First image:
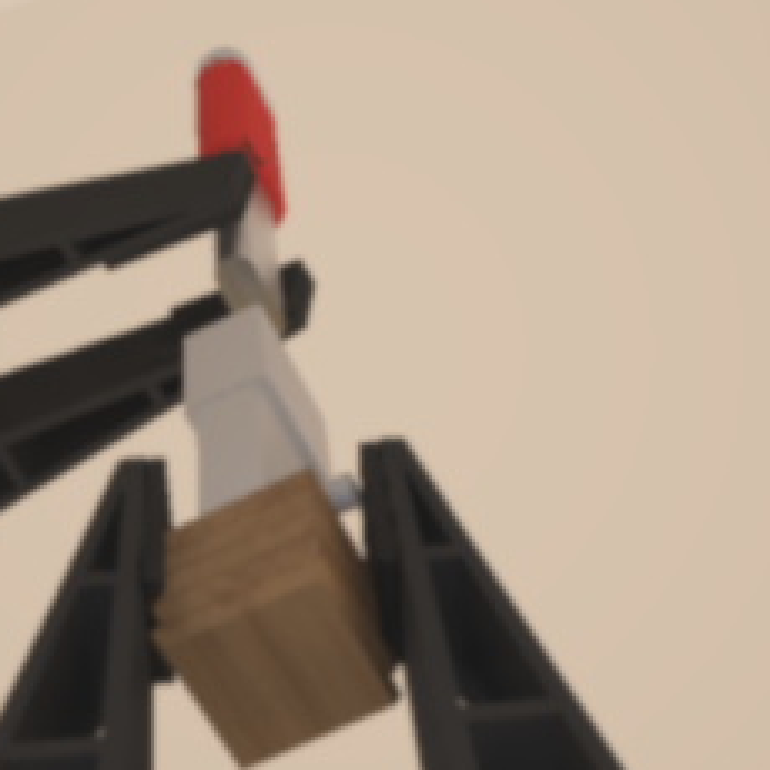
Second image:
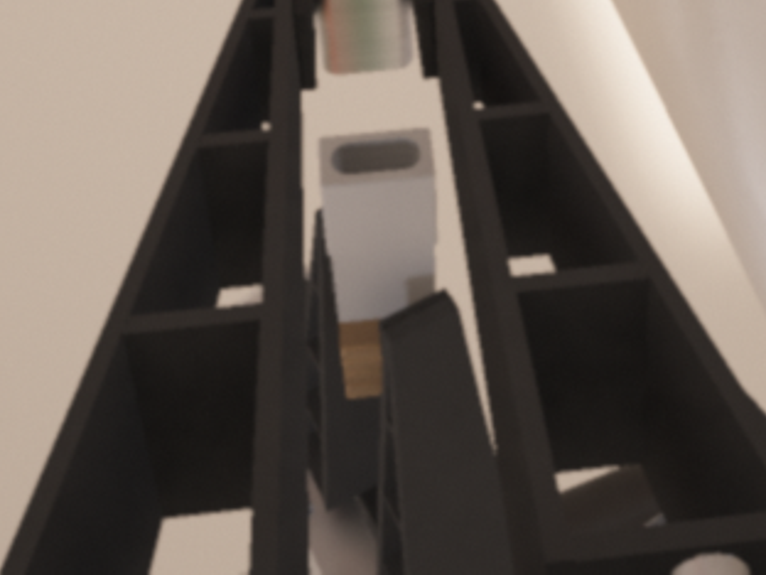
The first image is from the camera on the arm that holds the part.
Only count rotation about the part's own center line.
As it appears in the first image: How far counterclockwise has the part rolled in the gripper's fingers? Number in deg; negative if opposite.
23

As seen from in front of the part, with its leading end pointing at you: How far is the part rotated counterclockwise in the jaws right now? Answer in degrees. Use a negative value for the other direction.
-23

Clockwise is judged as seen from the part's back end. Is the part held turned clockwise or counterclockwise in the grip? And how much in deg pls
Counterclockwise, 23°

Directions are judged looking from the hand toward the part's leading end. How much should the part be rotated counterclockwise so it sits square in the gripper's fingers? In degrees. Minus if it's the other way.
-23
